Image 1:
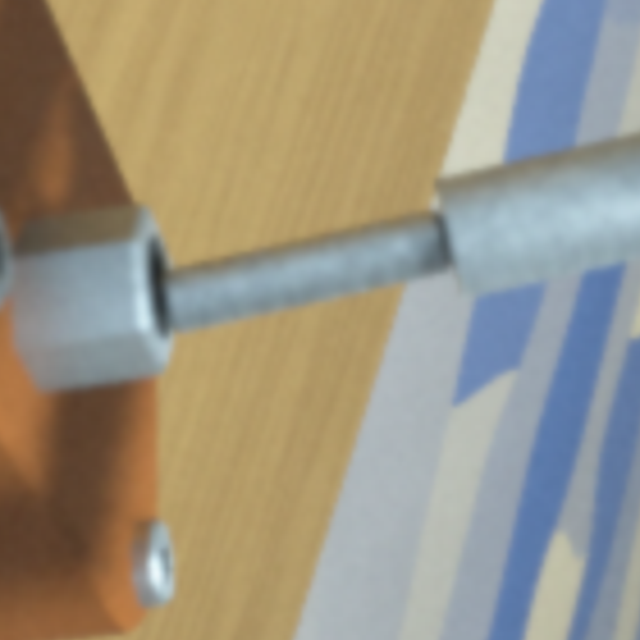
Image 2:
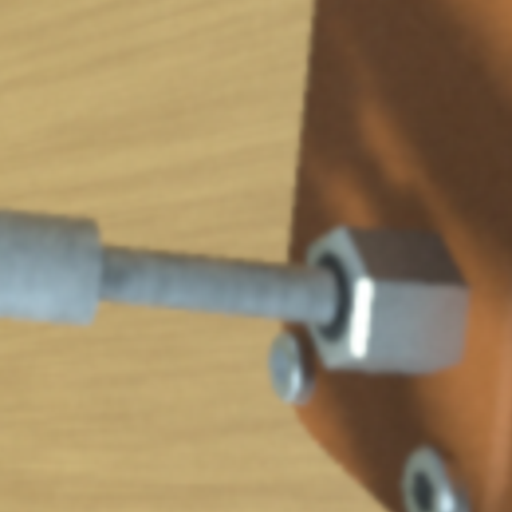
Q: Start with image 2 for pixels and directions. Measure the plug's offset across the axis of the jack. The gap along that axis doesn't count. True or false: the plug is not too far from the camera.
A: True
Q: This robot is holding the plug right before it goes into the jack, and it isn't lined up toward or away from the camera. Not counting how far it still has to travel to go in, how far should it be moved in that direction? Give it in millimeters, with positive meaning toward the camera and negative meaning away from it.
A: -1.1 mm
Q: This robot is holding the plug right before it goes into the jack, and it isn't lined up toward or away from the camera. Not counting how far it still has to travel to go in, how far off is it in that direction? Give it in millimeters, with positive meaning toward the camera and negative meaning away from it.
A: +1.1 mm
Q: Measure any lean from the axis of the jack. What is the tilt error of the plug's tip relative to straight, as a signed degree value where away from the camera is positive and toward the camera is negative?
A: -5°
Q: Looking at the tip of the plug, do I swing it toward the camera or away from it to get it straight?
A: Away
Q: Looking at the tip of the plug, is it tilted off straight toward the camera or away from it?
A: Toward
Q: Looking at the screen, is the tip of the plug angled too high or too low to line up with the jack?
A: Too low
